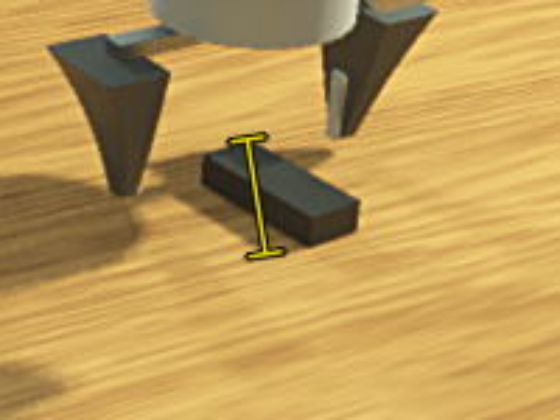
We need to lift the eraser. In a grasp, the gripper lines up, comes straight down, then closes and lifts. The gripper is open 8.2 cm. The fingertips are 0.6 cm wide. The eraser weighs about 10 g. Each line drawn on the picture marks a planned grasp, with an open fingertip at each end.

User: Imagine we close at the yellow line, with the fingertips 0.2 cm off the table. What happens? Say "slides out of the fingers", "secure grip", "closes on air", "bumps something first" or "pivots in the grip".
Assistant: secure grip
